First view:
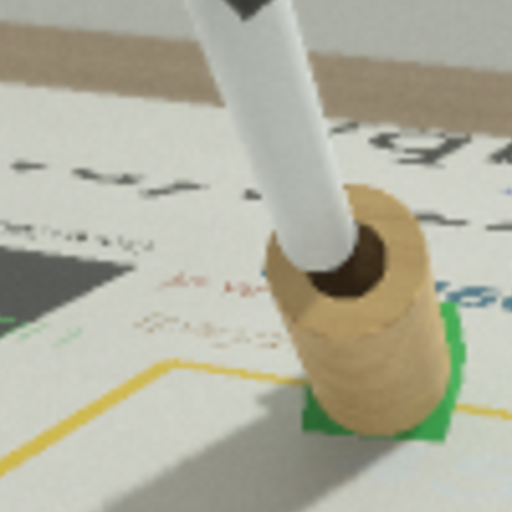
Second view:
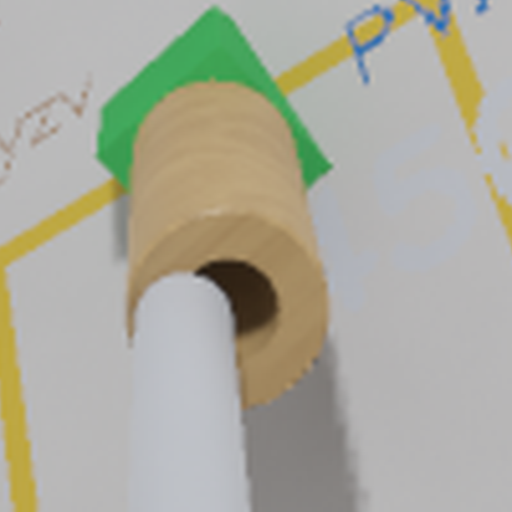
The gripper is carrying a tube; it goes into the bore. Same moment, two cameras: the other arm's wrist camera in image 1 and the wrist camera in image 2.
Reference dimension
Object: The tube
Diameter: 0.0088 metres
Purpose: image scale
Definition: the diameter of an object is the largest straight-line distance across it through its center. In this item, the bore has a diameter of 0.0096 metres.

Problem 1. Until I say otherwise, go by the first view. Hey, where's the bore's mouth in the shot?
(345, 259)
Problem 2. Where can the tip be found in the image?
(317, 235)
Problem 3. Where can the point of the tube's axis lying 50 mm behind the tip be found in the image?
(260, 65)
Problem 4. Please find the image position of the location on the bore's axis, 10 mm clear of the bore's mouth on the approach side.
(337, 231)
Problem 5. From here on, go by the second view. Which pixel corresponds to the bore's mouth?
(227, 310)
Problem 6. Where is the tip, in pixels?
(183, 321)
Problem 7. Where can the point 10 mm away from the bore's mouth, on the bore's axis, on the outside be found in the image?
(231, 353)
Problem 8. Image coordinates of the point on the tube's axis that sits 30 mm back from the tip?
(187, 468)
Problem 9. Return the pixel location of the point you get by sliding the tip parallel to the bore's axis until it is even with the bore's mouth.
(183, 316)
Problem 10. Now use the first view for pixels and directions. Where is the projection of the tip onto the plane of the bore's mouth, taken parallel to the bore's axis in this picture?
(318, 238)
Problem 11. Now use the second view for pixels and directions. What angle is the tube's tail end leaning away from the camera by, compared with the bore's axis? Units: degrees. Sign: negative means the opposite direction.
0
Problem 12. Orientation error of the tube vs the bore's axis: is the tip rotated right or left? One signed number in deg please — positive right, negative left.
0
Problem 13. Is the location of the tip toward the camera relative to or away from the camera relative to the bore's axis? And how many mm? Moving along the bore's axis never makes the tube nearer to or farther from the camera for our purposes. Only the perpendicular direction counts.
Away, 0.3 mm
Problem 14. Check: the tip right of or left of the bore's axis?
Left
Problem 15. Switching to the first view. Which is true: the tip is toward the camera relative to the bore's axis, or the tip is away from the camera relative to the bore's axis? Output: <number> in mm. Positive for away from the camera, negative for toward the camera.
3.4
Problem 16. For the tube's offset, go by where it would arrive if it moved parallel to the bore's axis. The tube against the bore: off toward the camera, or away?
away
